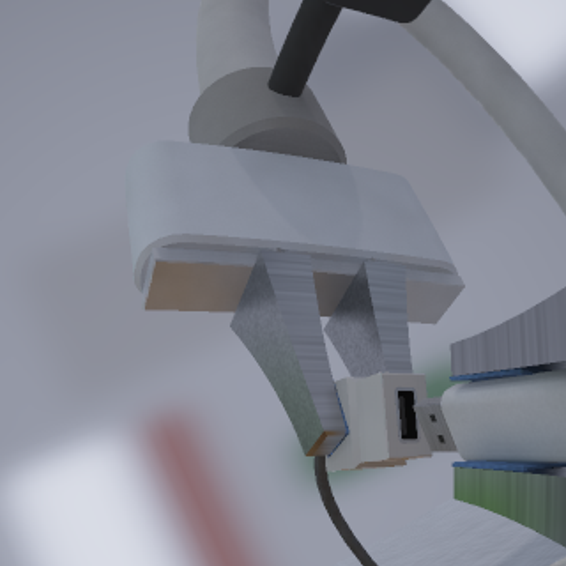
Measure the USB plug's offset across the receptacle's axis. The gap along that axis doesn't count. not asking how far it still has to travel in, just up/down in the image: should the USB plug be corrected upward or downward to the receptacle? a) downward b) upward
b

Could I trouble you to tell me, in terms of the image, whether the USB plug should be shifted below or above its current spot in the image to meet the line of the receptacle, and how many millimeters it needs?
Above, 3.4 mm

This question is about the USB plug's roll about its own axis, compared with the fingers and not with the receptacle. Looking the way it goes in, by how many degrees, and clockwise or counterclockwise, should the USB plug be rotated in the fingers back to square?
It should be rotated 26° clockwise back to square.

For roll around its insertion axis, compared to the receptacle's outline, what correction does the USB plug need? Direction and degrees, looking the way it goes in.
Clockwise 26°

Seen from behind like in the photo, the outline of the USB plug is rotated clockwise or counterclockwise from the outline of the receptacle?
counterclockwise

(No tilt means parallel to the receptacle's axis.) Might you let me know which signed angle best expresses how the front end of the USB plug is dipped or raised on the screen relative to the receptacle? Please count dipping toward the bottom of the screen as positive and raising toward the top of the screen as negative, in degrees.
-5°

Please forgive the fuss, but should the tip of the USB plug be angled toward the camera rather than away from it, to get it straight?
No

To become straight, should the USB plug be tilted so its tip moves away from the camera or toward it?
It should be tilted so its tip moves away from the camera.

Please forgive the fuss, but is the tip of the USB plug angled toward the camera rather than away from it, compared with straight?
Yes

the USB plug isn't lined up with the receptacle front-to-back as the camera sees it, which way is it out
forward, toward the camera

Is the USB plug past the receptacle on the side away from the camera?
No

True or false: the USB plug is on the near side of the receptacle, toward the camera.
True
